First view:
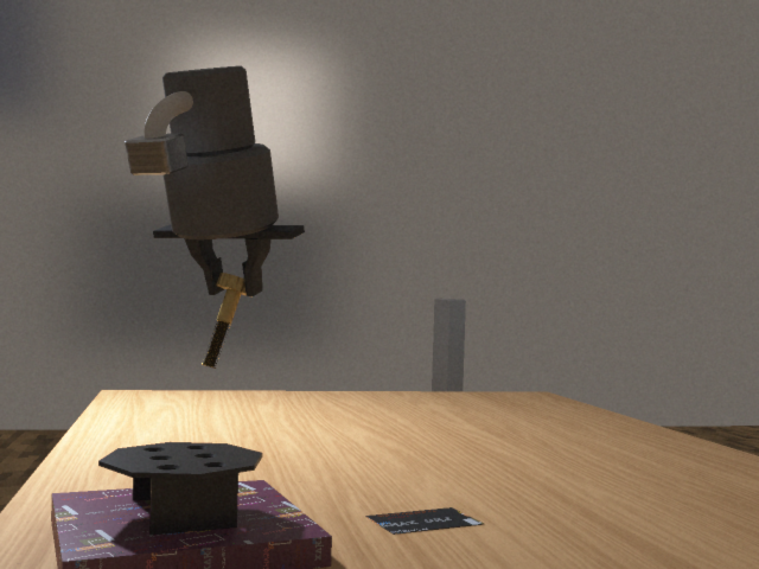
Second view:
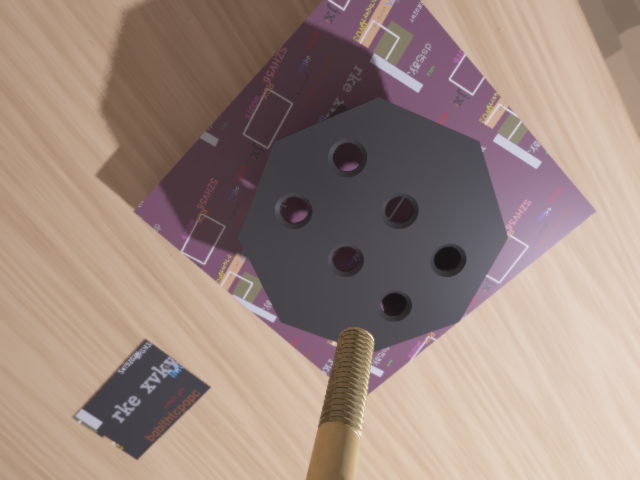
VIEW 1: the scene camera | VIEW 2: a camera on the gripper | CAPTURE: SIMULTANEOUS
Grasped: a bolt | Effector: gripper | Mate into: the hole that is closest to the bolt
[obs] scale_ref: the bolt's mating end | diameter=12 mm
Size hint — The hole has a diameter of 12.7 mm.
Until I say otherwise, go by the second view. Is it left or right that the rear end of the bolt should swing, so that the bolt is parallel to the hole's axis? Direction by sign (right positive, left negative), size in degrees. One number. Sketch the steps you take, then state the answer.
Leading end at [356, 339]
30 mm back along its center line: [342, 416]
If it were straight, that would be at [364, 400]
The difference has a component of 25.1 px left
At about 3.7 px/mm, that's 25.1 / 3.7 = 6.8 mm
Its rear end leans asin(6.8 / 30) = 13° that way, so its leading end points right
Answer: 13
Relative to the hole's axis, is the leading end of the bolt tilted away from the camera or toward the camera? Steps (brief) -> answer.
Leading end at [356, 339]
30 mm back along its center line: [342, 416]
If it were straight, that would be at [364, 400]
The difference has a component of 17.5 px away from the camera
At about 3.03 px/mm, that's 17.5 / 3.03 = 5.8 mm
Its rear end leans asin(5.8 / 30) = 11° that way, so its leading end points toward the camera
Answer: toward
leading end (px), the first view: [208, 366]
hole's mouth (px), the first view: [205, 455]
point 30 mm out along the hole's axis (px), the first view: [206, 416]
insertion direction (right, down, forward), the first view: [-0.03, 1.00, -0.01]
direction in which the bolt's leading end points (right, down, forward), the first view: [-0.30, 0.95, -0.14]
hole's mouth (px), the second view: [345, 260]
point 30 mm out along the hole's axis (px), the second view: [349, 288]
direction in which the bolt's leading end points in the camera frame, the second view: [0.20, -0.53, 0.82]
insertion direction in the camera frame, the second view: [0.00, -0.34, 0.94]
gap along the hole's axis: 67.8 mm
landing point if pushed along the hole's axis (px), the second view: [345, 260]
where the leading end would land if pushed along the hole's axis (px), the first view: [205, 455]
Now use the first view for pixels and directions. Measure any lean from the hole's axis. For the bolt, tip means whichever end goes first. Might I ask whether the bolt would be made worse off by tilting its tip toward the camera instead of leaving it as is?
Yes
